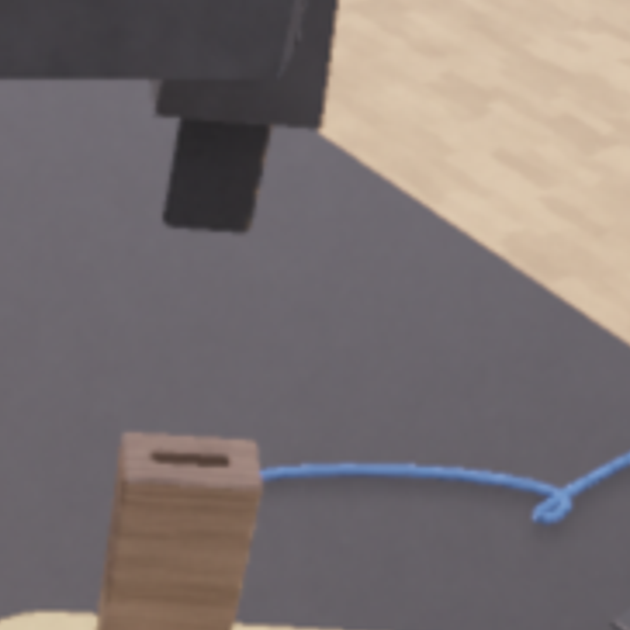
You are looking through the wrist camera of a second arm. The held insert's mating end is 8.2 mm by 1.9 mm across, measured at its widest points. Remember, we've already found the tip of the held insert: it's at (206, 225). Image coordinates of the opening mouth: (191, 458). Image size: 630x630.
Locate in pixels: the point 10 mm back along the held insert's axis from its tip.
(224, 128)
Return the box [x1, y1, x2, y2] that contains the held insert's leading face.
[164, 217, 248, 234]
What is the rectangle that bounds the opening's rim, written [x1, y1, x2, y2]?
[151, 449, 231, 467]
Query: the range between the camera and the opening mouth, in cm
18.4 cm
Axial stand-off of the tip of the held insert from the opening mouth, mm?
33 mm
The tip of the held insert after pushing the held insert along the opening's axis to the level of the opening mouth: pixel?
(163, 498)
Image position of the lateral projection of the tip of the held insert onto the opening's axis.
(236, 189)
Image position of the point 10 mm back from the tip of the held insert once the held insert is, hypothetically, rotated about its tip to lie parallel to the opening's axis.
(221, 128)
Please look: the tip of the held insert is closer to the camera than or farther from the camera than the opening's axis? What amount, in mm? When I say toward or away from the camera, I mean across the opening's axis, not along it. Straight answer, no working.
7 mm closer
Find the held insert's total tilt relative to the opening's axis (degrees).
2
